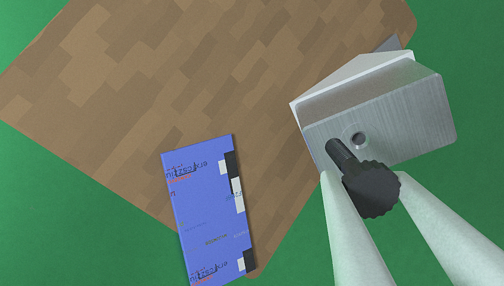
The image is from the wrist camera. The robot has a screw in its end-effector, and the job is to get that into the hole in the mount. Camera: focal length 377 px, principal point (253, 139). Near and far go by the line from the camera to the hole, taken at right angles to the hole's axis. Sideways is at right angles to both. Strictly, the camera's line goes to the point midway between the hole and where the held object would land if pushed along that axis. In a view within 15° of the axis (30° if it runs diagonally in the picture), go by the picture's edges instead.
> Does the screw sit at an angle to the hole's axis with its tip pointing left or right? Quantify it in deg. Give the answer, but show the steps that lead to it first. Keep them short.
Tip at (333, 146)
30 mm back along its center line: (359, 177)
If it were straight, that would be at (349, 181)
The difference has a component of 10.6 px right
At about 2.84 px/mm, that's 10.6 / 2.84 = 3.7 mm
Its rear end leans asin(3.7 / 30) = 7° that way, so its tip points left
=> left, 7°

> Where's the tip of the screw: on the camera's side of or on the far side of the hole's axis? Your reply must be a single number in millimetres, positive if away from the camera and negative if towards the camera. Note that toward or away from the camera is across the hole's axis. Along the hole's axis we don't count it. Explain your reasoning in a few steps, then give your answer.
Tip at (333, 146), hole at (359, 140)
Gap along the axis ≈ 62.1 mm
Pushed straight in, it lands at (313, 101)
Its miss has a component of 55.9 px towards the camera
Scale that way ≈ 1.54 px/mm
Offset = 55.9 / 1.54 = 36.3 mm
=> -36.3

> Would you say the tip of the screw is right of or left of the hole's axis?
left
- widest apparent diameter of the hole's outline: 14 px
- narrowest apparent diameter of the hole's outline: 12 px
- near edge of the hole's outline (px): (356, 134)
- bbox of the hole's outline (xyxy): [352, 133, 366, 146]
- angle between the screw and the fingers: 7°
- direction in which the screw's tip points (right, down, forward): [-0.11, -0.35, 0.93]
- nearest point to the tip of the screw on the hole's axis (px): (394, 194)
